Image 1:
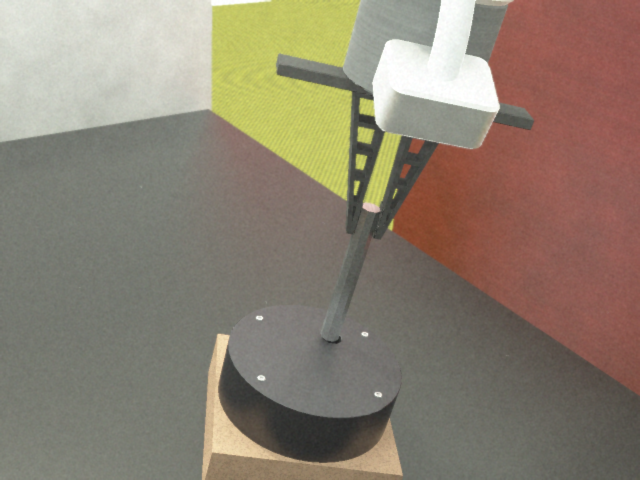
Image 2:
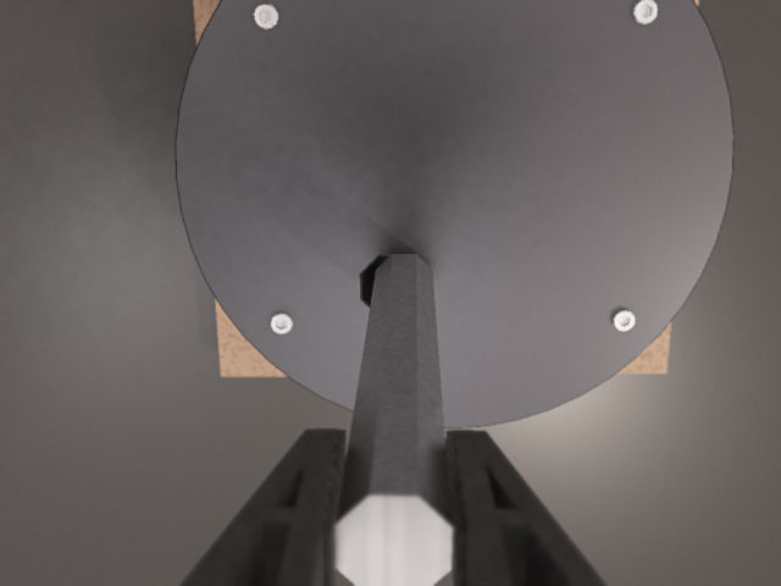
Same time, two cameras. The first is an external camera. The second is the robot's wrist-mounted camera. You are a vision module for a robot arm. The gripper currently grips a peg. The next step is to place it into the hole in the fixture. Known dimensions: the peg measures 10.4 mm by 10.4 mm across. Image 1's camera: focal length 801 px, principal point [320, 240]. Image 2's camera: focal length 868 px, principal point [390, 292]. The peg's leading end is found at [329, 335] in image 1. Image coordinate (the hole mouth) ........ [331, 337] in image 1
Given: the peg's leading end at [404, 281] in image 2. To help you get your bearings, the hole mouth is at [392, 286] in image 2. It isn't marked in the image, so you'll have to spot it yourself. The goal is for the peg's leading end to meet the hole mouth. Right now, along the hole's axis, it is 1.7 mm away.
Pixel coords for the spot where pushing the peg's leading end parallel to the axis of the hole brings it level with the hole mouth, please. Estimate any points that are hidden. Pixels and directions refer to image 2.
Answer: [404, 278]
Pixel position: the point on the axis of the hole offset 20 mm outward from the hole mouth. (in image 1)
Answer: [340, 309]
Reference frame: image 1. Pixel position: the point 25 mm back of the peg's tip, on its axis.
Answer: [340, 300]
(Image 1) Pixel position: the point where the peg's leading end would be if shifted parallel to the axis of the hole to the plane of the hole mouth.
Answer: [328, 338]
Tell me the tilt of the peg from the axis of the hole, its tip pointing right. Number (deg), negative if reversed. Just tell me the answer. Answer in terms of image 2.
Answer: 1
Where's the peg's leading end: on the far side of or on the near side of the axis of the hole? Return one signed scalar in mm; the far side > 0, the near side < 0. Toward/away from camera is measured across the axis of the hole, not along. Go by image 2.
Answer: -1.5
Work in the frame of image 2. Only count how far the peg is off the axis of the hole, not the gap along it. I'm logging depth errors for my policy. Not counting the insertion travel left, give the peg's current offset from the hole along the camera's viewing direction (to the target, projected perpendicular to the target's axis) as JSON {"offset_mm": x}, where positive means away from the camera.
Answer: {"offset_mm": -1.5}
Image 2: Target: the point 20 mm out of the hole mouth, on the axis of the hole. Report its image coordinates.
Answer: [391, 320]
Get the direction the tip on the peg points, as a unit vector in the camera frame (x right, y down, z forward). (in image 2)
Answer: [0.03, -0.29, 0.96]
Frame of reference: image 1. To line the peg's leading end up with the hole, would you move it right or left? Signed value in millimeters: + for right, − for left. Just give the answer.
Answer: 1.7
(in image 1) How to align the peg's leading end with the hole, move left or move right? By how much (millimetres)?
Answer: 1.7 mm right
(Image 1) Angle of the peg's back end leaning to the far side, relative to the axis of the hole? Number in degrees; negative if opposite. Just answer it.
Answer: 0
